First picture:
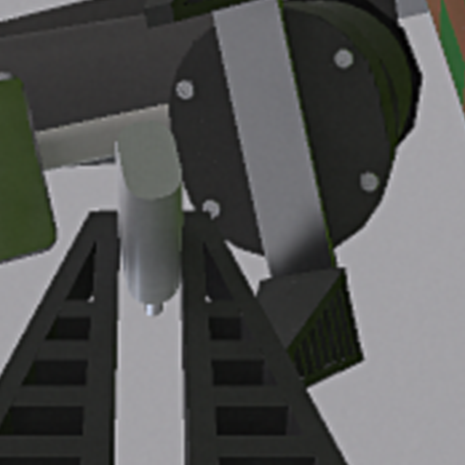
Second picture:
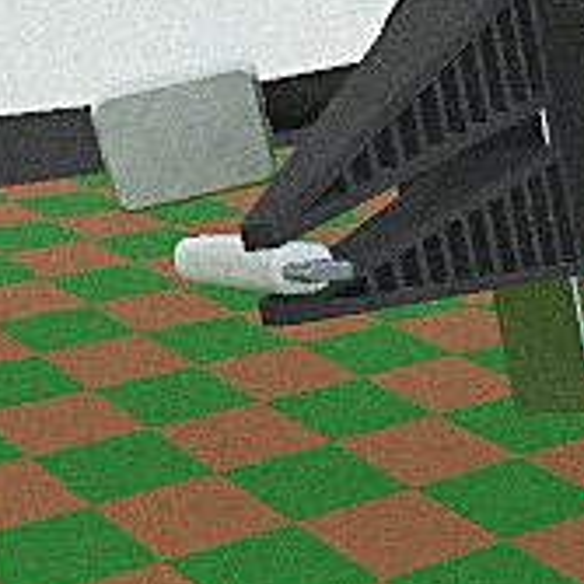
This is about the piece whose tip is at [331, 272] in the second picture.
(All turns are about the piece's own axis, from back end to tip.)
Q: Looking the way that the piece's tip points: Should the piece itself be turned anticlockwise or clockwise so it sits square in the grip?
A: Clockwise
